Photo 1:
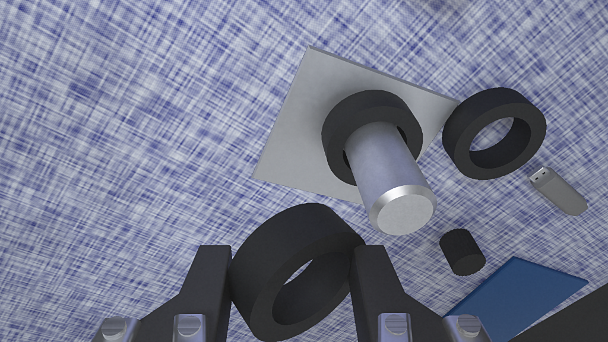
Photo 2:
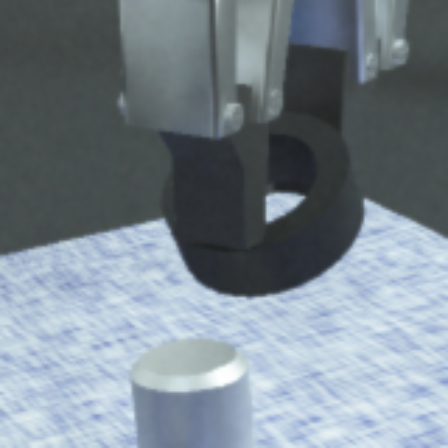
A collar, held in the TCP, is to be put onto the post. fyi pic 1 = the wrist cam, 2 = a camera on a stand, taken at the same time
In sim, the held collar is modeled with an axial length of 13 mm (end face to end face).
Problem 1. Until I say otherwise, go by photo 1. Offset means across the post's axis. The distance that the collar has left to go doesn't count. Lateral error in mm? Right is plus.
-36.5 mm
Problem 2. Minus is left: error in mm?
-36.5 mm
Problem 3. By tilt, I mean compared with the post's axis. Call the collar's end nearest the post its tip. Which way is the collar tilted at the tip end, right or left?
Left
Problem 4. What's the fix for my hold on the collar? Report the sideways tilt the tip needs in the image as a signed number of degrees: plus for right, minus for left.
26°
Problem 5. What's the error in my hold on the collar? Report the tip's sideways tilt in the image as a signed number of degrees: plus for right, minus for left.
-26°
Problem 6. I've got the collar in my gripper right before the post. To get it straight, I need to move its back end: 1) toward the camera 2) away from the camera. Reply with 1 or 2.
1
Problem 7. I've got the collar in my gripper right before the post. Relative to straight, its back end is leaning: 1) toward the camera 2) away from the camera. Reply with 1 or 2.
2
